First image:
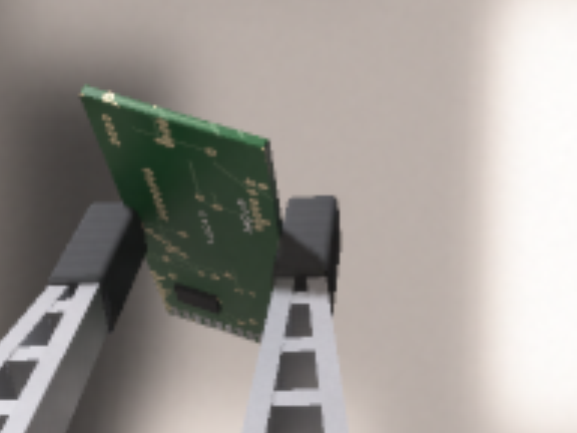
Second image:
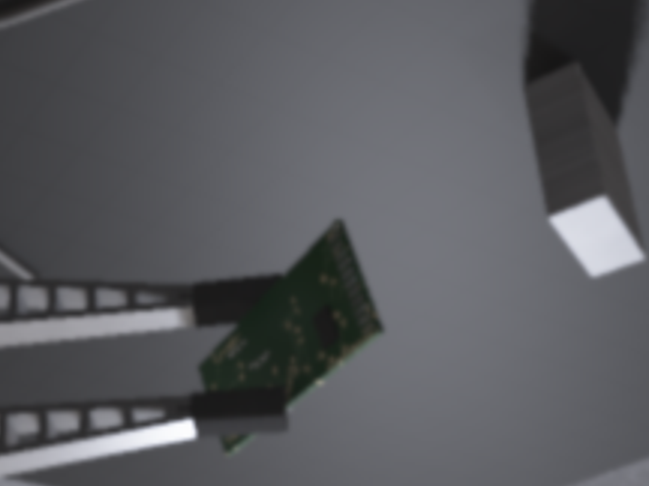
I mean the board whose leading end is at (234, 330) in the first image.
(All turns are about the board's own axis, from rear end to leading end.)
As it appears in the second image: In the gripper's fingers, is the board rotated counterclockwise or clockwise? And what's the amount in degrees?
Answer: counterclockwise, 19°

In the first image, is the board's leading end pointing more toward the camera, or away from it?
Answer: away
